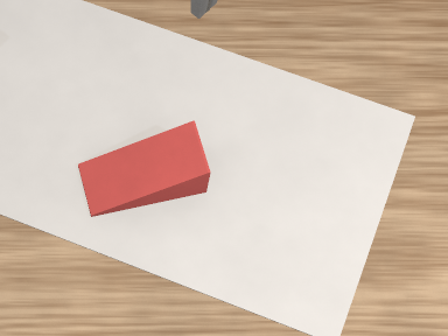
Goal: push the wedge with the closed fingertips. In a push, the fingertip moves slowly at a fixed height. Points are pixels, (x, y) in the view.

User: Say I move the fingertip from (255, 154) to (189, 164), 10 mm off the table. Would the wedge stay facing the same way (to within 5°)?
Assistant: Yes
